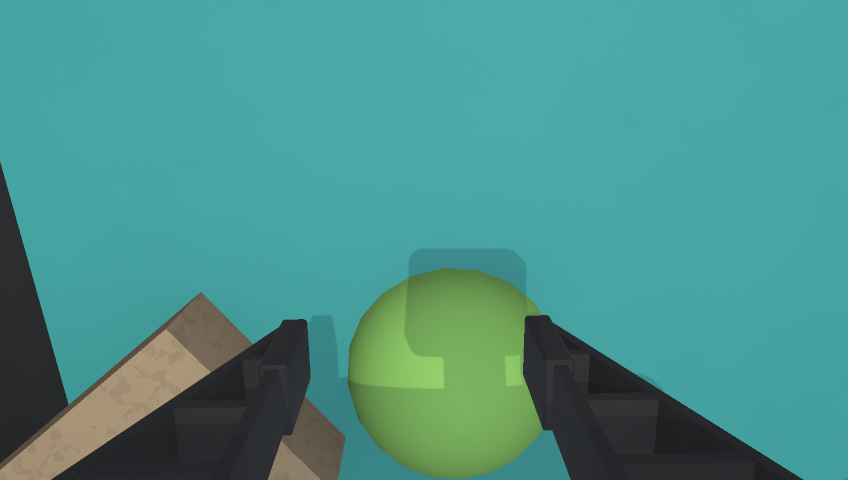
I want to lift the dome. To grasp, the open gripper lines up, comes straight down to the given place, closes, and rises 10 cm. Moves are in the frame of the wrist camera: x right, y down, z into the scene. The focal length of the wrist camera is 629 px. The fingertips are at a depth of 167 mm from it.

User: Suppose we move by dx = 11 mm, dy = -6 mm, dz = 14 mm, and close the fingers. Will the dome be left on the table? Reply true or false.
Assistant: true

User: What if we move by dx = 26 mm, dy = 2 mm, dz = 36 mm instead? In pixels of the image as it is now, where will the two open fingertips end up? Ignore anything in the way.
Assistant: [411, 337] and [587, 334]

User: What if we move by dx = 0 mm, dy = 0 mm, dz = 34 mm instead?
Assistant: [328, 331] and [506, 328]
